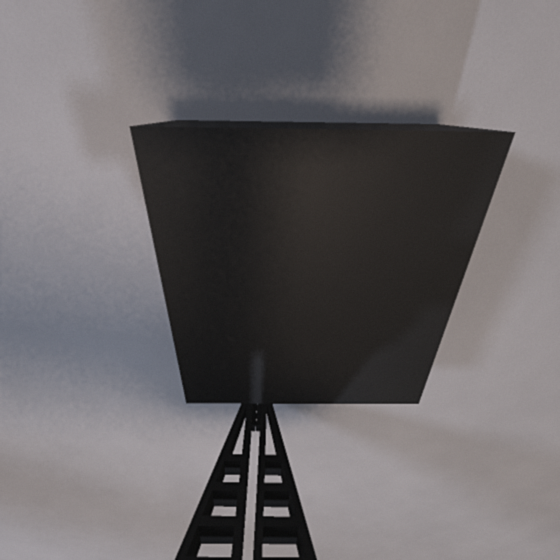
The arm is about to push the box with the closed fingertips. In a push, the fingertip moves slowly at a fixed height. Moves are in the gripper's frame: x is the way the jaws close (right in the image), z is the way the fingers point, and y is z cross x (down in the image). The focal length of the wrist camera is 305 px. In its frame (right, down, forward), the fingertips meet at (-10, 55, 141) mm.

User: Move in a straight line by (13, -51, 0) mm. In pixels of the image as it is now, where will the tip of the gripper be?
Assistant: (294, 310)

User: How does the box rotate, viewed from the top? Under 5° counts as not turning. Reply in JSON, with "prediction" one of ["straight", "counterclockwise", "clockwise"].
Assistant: {"prediction": "straight"}
